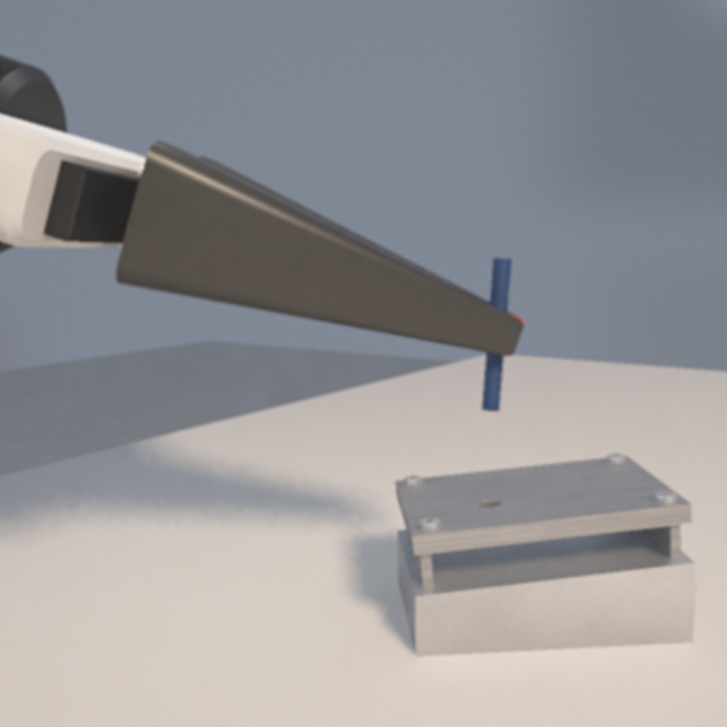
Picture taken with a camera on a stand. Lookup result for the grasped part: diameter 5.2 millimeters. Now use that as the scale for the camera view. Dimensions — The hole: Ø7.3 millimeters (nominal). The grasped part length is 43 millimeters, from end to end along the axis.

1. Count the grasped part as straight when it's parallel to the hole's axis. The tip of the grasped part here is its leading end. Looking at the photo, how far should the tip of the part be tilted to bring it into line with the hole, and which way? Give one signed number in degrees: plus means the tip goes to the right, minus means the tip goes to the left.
8°
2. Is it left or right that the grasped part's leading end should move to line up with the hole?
Left
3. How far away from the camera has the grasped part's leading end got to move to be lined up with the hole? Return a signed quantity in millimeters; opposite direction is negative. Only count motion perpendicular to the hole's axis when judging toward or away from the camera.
1
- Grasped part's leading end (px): (490, 410)
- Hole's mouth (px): (489, 503)
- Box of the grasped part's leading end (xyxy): [481, 408, 499, 411]
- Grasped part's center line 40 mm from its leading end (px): (501, 270)
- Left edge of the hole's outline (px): (476, 504)
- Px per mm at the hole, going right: 3.3
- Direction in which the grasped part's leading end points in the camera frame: [-0.06, 0.98, 0.20]
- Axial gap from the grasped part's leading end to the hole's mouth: 29 mm
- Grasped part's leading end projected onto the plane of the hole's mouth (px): (496, 504)
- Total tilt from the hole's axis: 9 degrees
